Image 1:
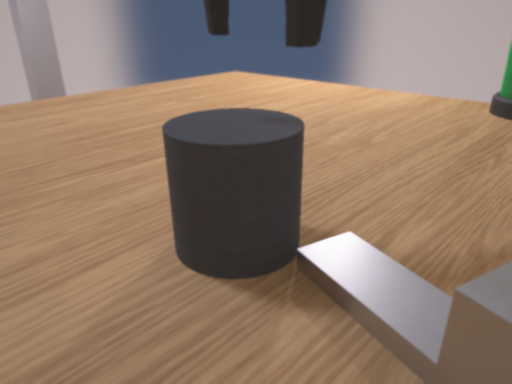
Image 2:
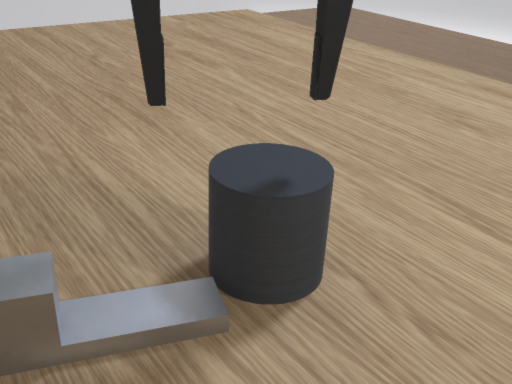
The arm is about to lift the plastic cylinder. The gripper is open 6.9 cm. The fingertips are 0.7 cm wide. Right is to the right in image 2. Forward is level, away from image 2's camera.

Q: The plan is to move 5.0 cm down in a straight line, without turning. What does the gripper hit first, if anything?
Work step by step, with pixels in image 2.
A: Path of the gripper's tip: (240, 100) to (237, 195)
Height above the table: 9.8 cm to 4.8 cm
After 3.6 cm, a finger hits the plastic cylinder at (303, 164).
Answer: The plastic cylinder
